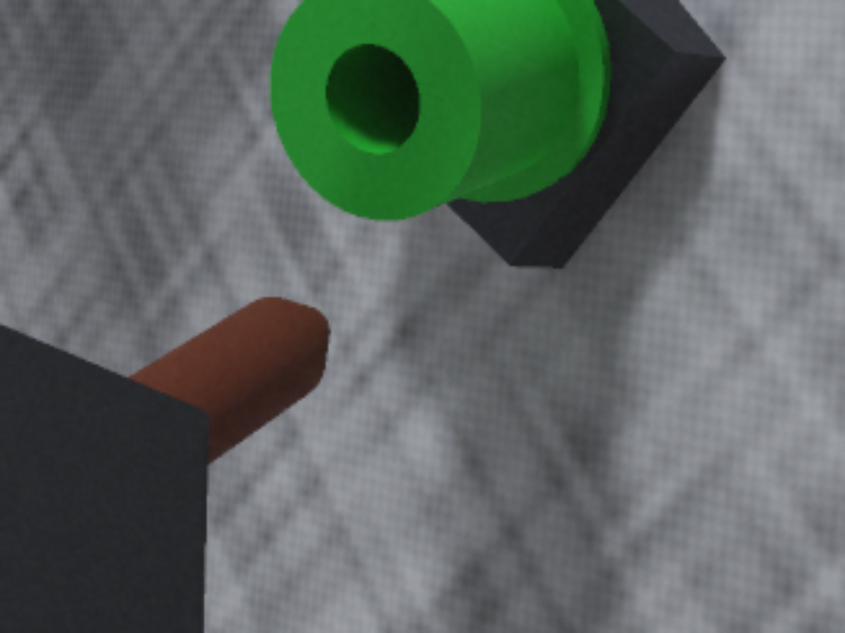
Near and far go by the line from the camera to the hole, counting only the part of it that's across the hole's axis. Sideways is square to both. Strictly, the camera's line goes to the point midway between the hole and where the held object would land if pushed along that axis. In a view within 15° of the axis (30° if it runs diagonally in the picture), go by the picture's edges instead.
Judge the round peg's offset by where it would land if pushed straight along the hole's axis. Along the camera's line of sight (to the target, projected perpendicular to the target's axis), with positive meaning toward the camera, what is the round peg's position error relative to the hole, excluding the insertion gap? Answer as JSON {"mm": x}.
{"mm": -11.6}
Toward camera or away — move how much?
11.6 mm toward the camera.
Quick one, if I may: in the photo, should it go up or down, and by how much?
Up, 13.4 mm
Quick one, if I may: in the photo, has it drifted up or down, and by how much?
Down, 13.4 mm
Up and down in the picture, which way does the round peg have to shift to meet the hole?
Up
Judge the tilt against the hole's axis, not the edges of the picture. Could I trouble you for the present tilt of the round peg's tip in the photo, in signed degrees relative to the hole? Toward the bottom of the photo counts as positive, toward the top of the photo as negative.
-4.0°
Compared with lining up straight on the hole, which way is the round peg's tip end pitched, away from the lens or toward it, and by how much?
Away from the lens, 2.0°
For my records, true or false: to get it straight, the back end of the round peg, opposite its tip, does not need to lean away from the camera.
False
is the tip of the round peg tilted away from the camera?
yes
